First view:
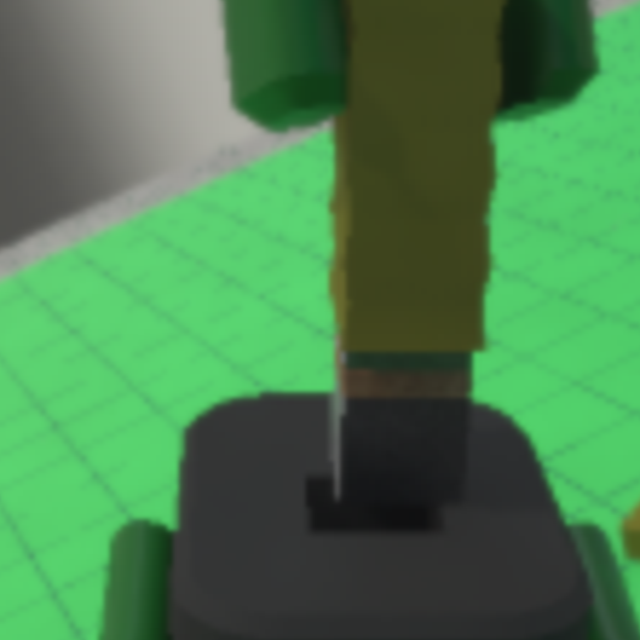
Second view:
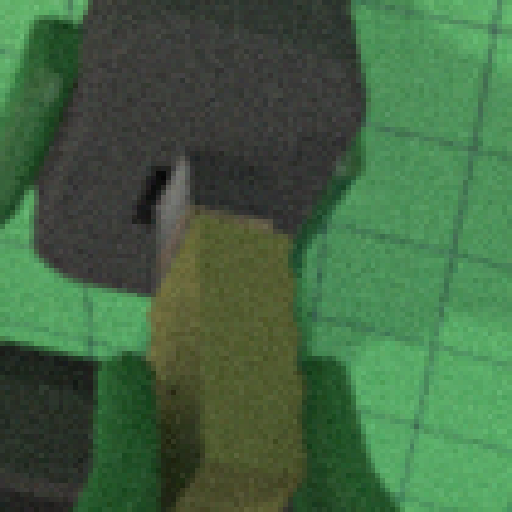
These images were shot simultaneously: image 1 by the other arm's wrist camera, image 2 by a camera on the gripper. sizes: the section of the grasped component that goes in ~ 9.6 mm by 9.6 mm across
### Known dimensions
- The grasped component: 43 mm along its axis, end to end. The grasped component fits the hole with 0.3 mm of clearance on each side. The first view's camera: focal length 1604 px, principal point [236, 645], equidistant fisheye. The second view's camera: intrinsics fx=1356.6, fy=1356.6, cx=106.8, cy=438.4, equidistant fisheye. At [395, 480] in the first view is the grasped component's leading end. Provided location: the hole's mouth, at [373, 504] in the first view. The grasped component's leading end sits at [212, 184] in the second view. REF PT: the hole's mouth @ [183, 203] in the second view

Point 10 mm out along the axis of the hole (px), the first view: [378, 382]
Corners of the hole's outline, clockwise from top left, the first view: [304, 476], [432, 477], [447, 533], [309, 533]
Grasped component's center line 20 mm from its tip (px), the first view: [405, 236]
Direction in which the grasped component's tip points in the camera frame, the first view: [0.00, 0.87, 0.50]
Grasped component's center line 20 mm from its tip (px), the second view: [218, 321]
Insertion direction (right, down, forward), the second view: [0.02, -0.83, 0.56]
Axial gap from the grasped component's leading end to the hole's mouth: 0.2 mm
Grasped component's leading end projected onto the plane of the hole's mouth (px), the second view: [212, 183]
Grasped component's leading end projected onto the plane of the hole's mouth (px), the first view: [395, 482]
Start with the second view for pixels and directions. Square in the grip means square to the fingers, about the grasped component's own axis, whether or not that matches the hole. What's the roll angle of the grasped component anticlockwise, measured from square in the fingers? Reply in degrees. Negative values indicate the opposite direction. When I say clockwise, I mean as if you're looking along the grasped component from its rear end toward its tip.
-16
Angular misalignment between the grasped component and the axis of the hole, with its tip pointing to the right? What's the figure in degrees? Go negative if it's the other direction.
0
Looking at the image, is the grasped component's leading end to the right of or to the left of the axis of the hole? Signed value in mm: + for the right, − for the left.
3.4
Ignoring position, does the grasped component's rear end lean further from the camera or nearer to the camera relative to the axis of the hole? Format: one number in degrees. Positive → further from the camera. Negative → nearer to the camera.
0
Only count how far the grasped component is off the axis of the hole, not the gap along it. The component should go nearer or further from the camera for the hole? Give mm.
Further, 3.1 mm.
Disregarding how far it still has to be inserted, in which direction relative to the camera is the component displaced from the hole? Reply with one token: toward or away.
toward
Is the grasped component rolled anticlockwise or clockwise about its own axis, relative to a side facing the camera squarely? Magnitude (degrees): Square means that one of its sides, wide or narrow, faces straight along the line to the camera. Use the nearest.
22° clockwise
